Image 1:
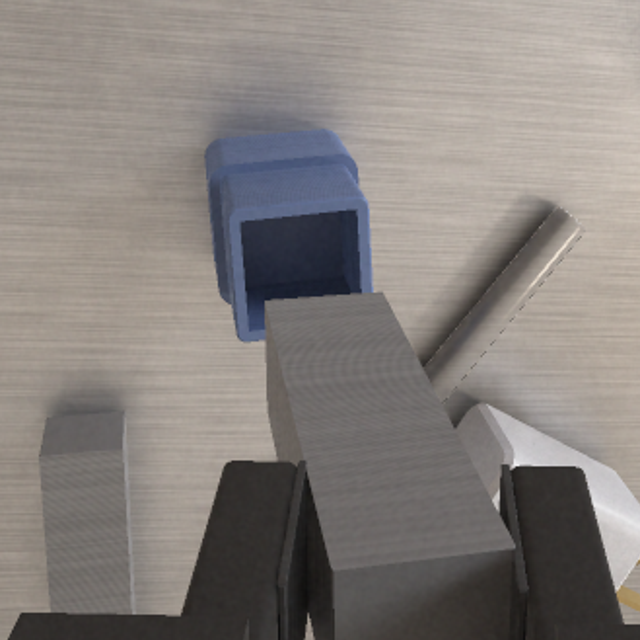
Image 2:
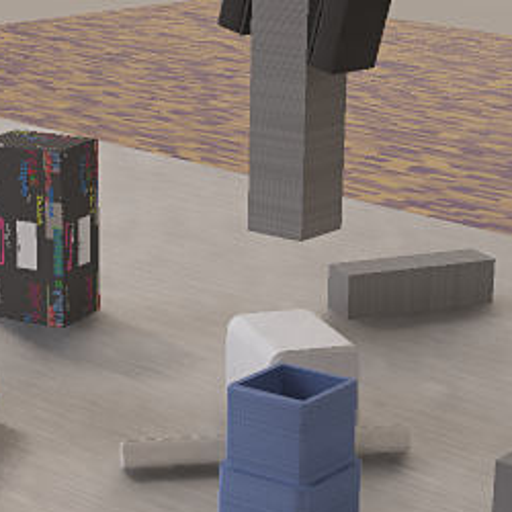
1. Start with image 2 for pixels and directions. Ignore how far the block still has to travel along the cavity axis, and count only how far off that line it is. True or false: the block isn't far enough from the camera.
True

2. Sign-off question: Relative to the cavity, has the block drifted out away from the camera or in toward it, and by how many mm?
In toward the camera, 4.6 mm
